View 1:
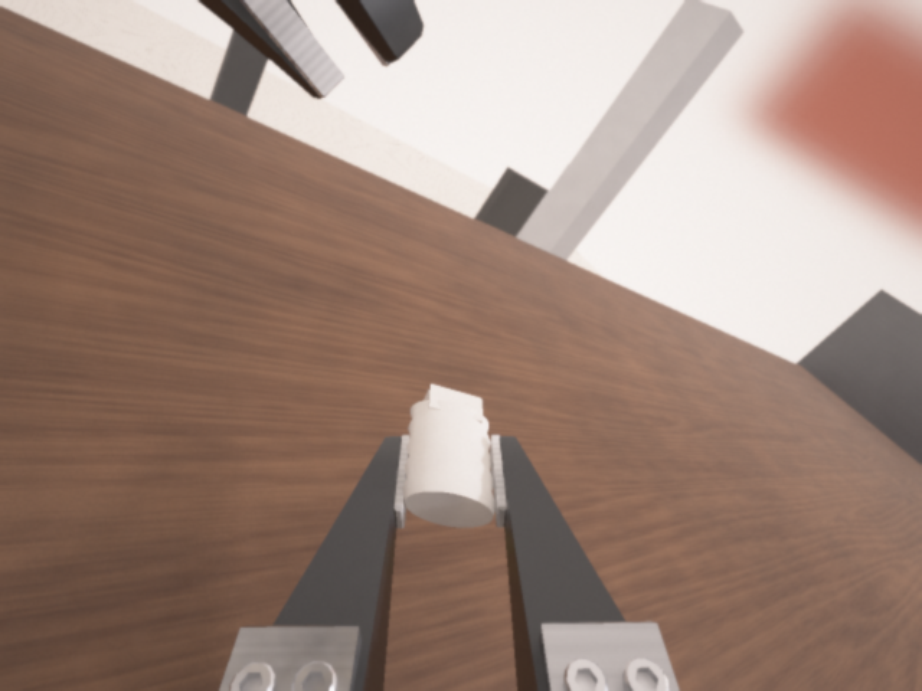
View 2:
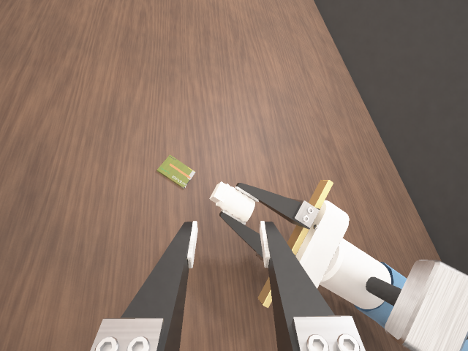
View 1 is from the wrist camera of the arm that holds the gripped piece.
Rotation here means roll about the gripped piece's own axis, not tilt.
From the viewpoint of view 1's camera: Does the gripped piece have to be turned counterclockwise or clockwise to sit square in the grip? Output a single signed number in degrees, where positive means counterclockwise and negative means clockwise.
20
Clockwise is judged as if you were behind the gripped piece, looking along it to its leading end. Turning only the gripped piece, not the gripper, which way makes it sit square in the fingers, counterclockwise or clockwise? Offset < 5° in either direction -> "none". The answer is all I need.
Counterclockwise
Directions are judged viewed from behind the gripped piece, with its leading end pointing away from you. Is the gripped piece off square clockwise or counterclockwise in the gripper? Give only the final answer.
Clockwise
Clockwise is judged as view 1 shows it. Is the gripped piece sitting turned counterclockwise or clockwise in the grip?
Clockwise
